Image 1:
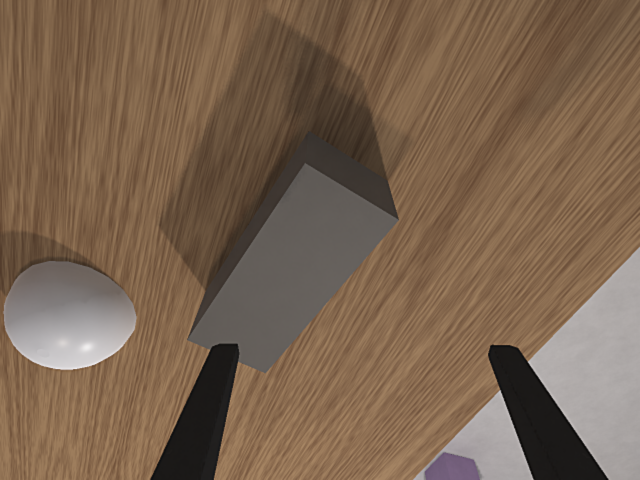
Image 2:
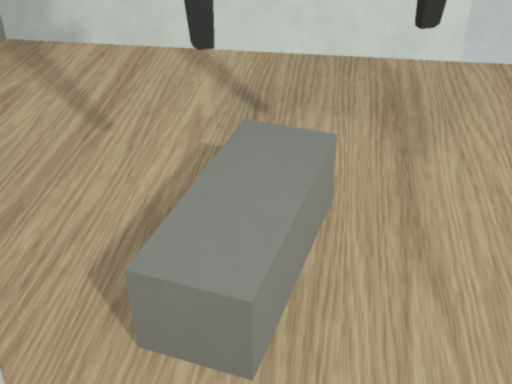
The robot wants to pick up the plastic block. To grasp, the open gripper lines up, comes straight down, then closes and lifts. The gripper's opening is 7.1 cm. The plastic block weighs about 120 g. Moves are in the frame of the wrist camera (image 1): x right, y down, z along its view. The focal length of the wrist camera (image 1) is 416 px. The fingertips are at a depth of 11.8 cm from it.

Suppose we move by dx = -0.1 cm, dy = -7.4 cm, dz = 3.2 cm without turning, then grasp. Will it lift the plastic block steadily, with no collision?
No

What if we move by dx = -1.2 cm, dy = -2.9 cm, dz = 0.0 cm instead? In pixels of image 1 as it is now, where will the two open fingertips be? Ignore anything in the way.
(196, 247) and (446, 247)

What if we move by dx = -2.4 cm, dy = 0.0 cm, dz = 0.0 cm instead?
(154, 348) and (403, 349)
